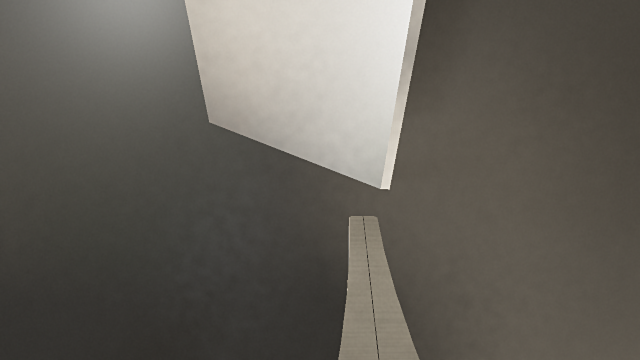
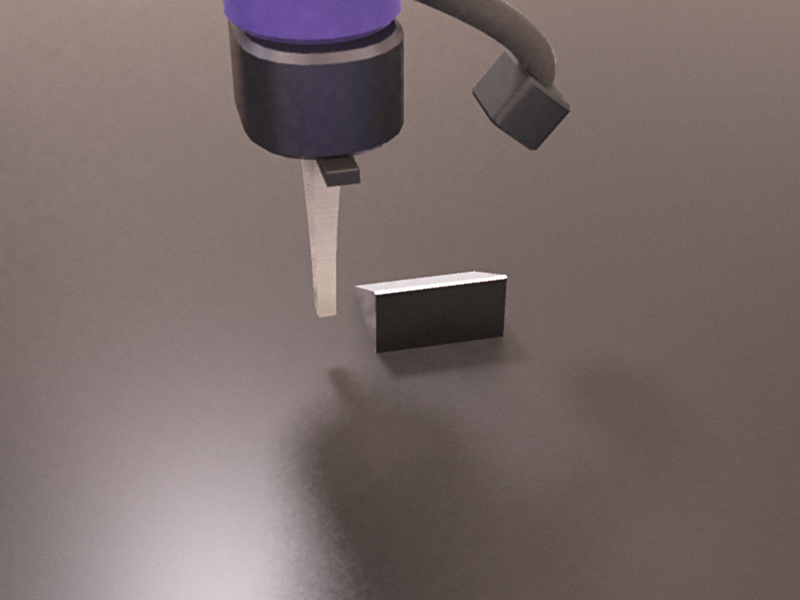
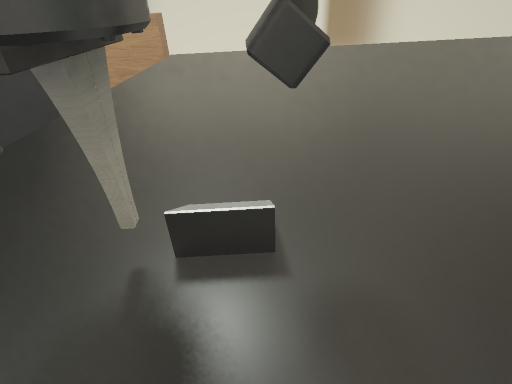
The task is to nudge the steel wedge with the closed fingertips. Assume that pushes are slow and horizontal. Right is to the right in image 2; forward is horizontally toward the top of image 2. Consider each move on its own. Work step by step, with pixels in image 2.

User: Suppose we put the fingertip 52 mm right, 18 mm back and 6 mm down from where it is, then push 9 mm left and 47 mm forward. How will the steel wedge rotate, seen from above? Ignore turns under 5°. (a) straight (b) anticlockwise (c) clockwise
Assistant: Center of mass: (431, 302)
Path: (454, 348) to (428, 284)
The line of the push goes through the center of mass.
That leaves almost no lever to turn it.
Answer: a

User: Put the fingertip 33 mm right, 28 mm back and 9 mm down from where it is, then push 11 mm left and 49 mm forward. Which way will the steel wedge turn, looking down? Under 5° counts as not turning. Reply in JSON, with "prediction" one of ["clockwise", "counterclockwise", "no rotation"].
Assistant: Center of mass: (431, 302)
Path: (407, 371) to (381, 300)
Looking along the push, its line passes 22 mm left of the center of mass.
Pushing on the left turns it clockwise.
Answer: {"prediction": "clockwise"}

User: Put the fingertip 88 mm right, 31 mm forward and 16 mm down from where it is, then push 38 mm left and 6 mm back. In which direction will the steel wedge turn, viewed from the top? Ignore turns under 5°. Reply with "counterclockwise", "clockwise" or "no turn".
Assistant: Center of mass: (431, 302)
Path: (529, 302) to (443, 310)
The line of the push goes through the center of mass.
That leaves almost no lever to turn it.
Answer: no turn

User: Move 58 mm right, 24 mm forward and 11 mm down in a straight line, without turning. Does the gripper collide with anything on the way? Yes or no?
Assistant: Path of the gripper's tip: (325, 312) to (462, 301)
Height above the table: 22 mm to 11 mm
After 18 mm, a finger hits the steel wedge at (375, 291).
Answer: Yes

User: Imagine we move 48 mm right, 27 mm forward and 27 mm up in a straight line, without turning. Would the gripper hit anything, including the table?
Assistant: Path of the gripper's tip: (325, 312) to (443, 221)
Height above the table: 22 mm to 49 mm
Nothing is in the way.
Answer: No.

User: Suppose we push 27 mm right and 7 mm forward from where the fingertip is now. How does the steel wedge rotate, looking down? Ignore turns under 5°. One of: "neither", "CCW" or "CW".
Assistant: Center of mass: (431, 302)
Path: (325, 312) to (391, 302)
Looking along the push, its line passes 12 mm right of the center of mass.
Pushing on the right turns it counterclockwise.
Answer: CCW
